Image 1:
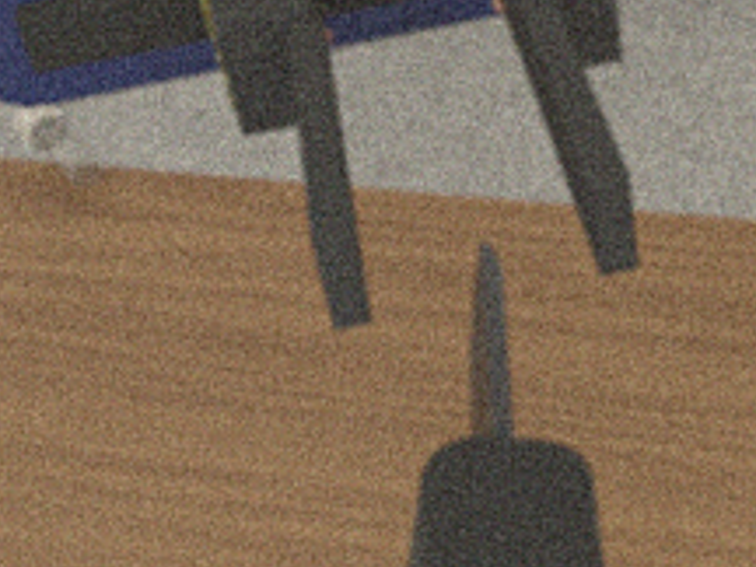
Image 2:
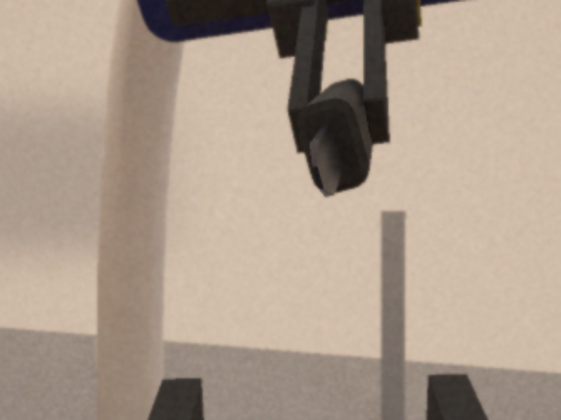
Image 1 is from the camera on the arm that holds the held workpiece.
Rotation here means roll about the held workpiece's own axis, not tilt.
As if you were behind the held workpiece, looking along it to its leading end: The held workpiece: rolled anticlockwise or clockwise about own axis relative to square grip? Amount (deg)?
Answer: Clockwise, 8°

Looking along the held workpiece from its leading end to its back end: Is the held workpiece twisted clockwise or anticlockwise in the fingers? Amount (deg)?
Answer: Anticlockwise, 8°

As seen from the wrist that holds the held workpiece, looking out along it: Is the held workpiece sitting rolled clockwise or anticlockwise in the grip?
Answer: Clockwise

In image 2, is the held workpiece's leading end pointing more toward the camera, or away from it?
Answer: Toward
